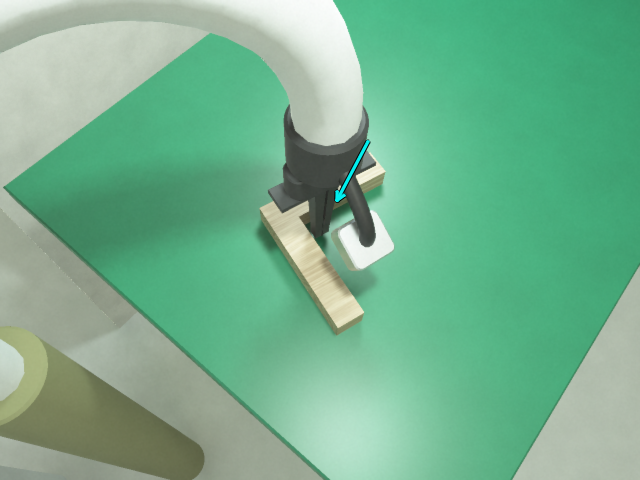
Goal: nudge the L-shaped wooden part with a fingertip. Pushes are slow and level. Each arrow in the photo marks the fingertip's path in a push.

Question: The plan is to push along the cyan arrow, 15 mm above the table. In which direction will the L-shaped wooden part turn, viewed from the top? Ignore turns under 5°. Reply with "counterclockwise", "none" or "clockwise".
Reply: clockwise
